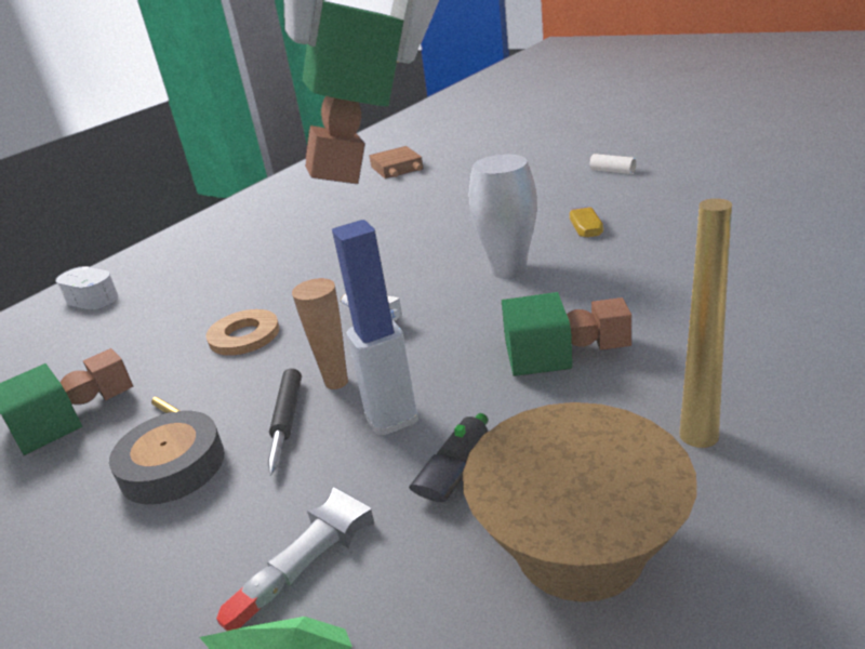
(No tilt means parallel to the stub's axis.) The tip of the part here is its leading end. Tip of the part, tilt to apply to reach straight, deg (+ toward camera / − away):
-4°

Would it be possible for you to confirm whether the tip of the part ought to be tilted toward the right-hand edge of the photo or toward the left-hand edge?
It ought to be tilted toward the right-hand edge.

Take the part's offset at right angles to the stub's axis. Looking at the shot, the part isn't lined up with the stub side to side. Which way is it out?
Left
